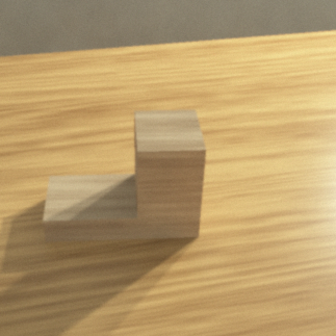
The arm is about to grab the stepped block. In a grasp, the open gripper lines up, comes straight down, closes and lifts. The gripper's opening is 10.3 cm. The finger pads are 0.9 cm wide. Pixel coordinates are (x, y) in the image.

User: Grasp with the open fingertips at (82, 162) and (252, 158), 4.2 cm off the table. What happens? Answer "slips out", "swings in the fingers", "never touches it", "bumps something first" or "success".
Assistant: success
